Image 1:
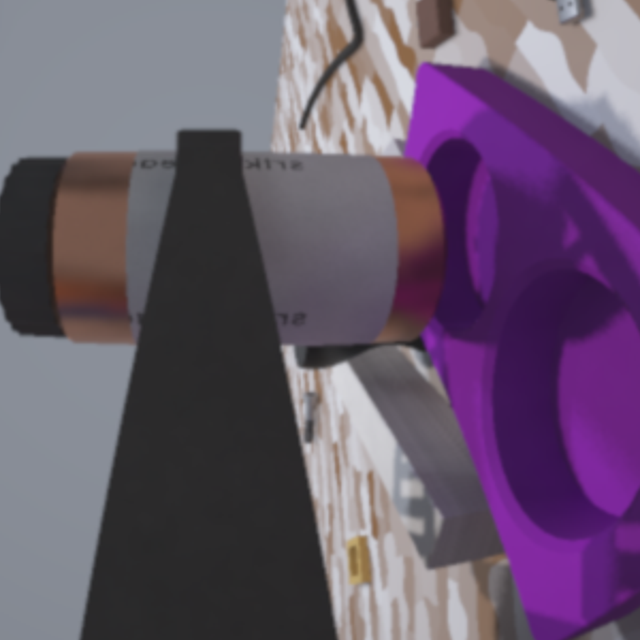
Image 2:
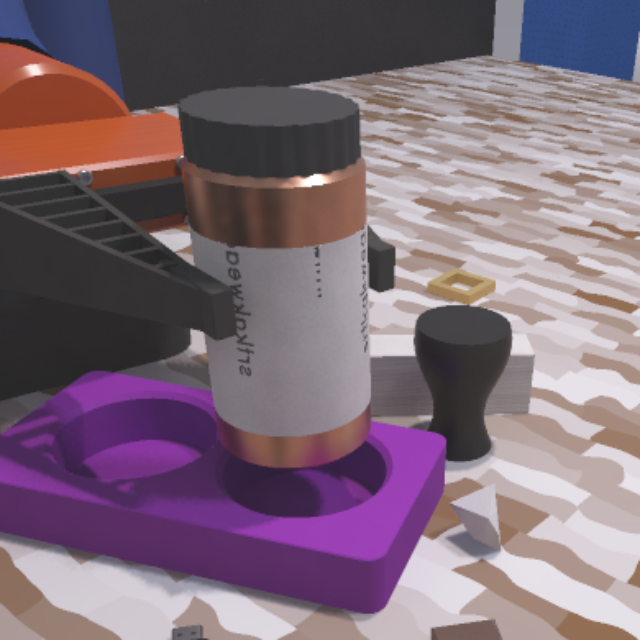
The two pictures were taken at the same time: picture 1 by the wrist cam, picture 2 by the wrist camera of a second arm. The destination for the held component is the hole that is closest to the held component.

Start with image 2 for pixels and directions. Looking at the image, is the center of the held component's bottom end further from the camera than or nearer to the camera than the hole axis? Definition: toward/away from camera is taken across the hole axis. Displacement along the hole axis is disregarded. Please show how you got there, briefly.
Image 2: leading end at (296, 430), hole at (305, 465)
Image 1: leading end at (410, 248), hole at (444, 234)
Let g be the gap along the axis, d the offset away from image 2's camera, and s the offset to the right in image 2
s ≈ -2.2 mm
In image 2 it looks 11.0 mm out along the axis: 0.83 g + 0.56 d = 11.0
In image 1 it looks 3.6 mm across the axis (down is positive): 0.99 d - 0.12 s = 3.6
Solving: g = 11.0 mm, d = 3.4 mm
Final answer: Further
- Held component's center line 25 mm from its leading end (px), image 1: (317, 249)
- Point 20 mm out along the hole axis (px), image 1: (375, 235)
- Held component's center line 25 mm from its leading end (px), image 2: (290, 360)
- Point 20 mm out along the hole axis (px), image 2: (302, 411)
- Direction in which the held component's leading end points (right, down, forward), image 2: [-0.05, 0.83, 0.56]
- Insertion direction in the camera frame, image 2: [-0.07, 0.84, 0.55]
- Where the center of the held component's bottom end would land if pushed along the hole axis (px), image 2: (298, 459)
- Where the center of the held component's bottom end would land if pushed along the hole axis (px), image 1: (447, 248)
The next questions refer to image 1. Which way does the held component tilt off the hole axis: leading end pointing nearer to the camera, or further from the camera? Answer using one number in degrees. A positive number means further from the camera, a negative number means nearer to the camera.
+1
